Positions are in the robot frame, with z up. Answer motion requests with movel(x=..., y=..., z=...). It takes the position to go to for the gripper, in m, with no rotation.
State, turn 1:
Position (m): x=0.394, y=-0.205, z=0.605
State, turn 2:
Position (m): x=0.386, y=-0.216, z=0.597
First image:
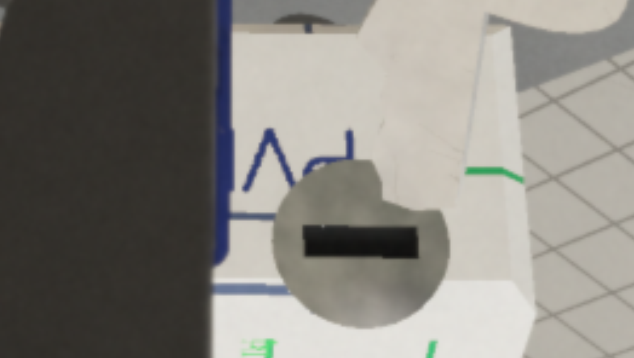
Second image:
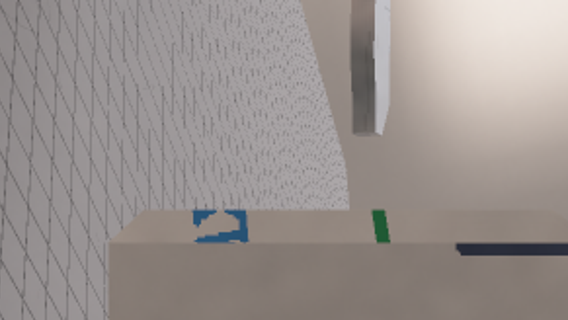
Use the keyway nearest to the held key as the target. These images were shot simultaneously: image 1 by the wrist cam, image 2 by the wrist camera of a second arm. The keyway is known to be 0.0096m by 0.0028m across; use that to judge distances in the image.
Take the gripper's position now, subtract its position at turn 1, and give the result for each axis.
x=-0.008, y=-0.011, z=-0.008

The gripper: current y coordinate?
-0.216 m
